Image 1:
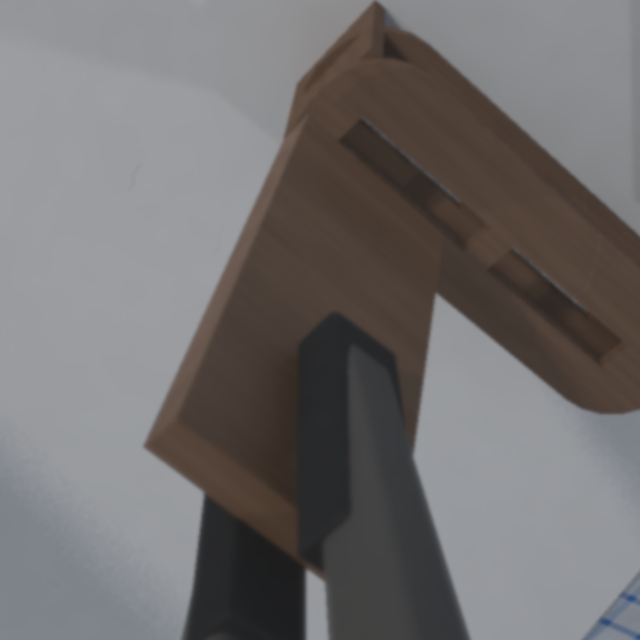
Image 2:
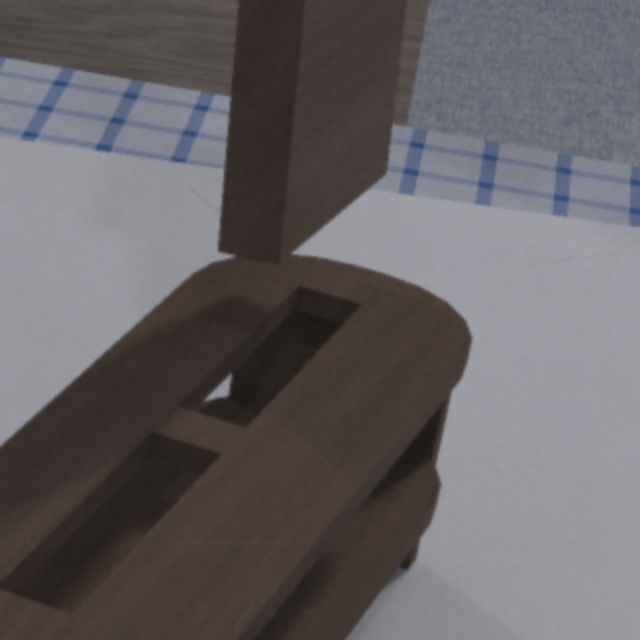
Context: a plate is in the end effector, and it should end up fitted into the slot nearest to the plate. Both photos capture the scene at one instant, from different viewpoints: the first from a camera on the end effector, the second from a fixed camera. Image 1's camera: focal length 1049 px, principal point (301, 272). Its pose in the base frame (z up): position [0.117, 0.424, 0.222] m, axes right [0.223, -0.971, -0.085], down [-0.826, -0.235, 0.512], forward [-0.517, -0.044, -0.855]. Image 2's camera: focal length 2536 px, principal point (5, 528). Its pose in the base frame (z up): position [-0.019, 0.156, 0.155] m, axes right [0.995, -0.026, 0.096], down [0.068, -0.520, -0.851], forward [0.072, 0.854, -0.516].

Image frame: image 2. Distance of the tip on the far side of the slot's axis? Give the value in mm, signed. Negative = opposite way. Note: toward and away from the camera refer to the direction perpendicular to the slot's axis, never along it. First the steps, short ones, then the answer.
Image 2: tip at (305, 212), slot at (274, 352)
Image 1: tip at (365, 186), slot at (414, 185)
Let g be the gap along the axis, d the offset away from image 2's camera, and s the offset to the right in image 2
s ≈ 0.8 mm
In image 2 it looks 15.5 mm out along the axis: 0.9 g + 0.44 d = 15.5
In image 1 it looks -9.2 mm across the axis (right is positive): -0.88 d + 0.47 s = -9.2
Solving: g = 11.9 mm, d = 10.9 mm
So: +10.9
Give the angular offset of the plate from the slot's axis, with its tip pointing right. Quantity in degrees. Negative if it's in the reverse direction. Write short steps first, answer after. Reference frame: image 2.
Tip at (305, 212)
20 mm back along its center line: (324, 31)
If it were straight, that would be at (335, 37)
The difference has a component of 12.8 px left
At about 9.6 px/mm, that's 12.8 / 9.6 = 1.3 mm
Its back end leans asin(1.3 / 20) = 4° that way, so its tip points right
So: +4
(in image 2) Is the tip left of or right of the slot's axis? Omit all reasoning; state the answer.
right
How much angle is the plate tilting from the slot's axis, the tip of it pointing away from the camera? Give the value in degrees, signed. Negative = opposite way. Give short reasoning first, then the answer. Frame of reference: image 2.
Tip at (305, 212)
20 mm back along its center line: (324, 31)
If it were straight, that would be at (335, 37)
The difference has a component of 4.8 px away from the camera
At about 3.2 px/mm, that's 4.8 / 3.2 = 1.5 mm
Its back end leans asin(1.5 / 20) = 4° that way, so its tip points towards the camera
So: -4
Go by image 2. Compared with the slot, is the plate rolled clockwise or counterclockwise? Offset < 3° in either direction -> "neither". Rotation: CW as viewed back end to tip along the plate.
neither
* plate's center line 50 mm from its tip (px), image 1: (320, 344)
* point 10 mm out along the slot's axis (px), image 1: (415, 208)
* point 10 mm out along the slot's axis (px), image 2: (288, 268)
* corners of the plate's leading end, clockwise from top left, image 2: (217, 252), (329, 165), (386, 175), (279, 265)
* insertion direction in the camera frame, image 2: [-0.10, 0.85, 0.52]
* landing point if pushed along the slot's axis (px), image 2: (289, 311)
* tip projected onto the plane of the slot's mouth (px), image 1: (367, 160)
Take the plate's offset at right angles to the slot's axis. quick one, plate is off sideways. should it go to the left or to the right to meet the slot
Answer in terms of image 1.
to the right
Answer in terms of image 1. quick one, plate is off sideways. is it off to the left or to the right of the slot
to the left
